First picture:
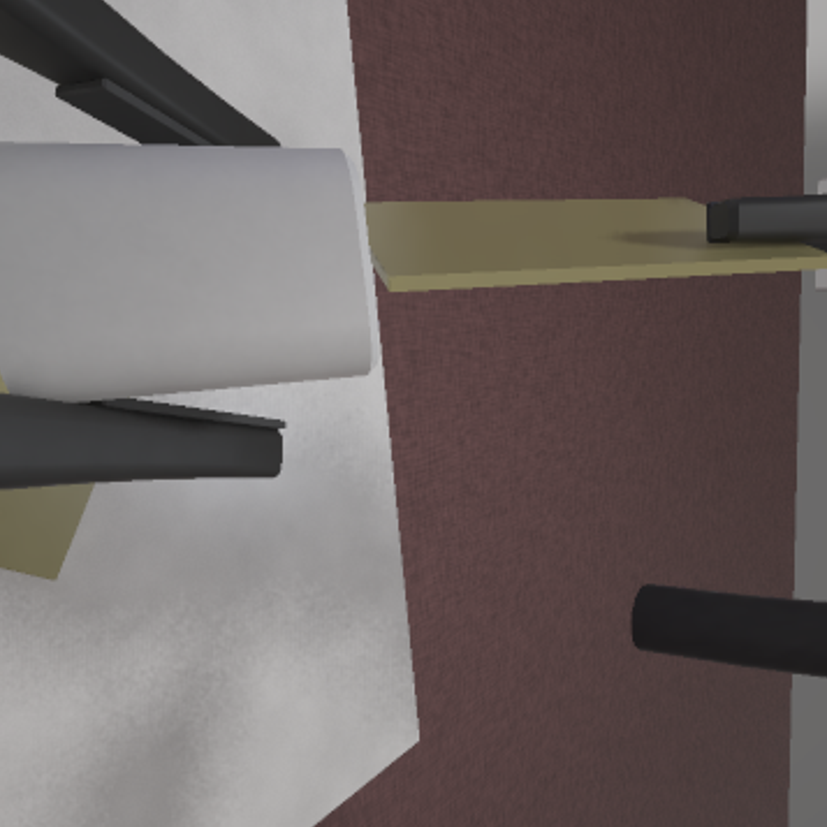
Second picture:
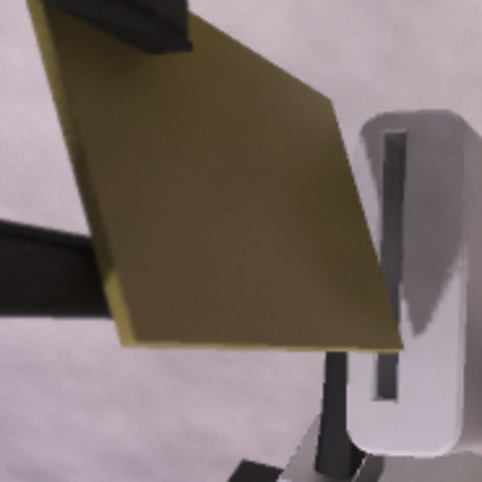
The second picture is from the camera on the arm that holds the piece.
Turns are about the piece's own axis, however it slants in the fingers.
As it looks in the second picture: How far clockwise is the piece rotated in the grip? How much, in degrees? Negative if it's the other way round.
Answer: -17
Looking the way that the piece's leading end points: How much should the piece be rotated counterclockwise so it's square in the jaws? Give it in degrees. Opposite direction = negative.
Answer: -17
